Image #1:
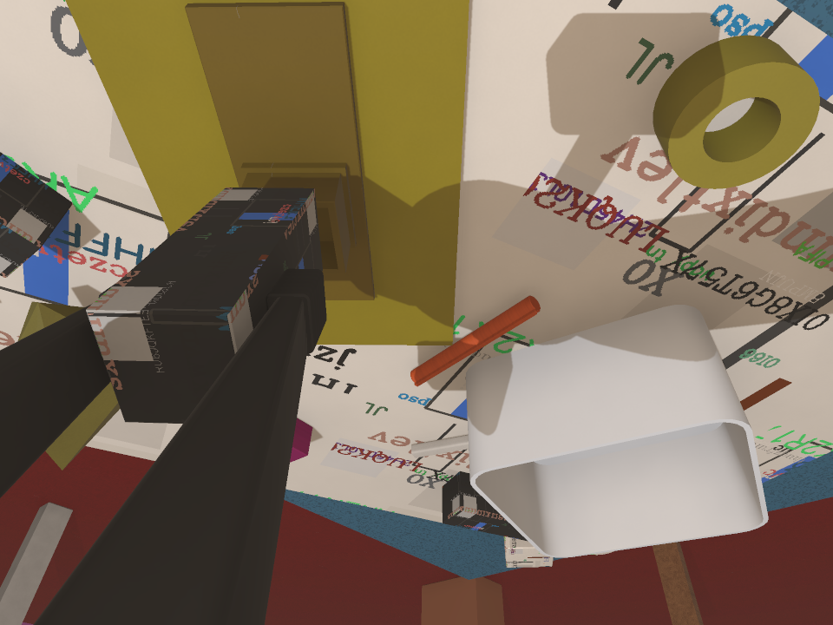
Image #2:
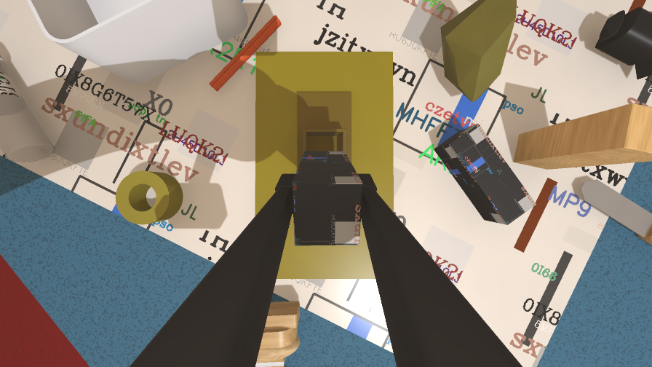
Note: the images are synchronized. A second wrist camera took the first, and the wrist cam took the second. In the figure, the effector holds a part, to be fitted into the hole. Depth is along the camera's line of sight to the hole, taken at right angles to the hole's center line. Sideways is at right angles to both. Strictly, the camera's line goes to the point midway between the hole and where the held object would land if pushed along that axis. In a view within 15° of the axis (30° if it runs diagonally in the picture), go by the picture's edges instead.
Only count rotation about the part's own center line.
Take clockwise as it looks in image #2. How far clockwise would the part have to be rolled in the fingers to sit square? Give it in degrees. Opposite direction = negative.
-0.2
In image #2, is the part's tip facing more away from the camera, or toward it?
away
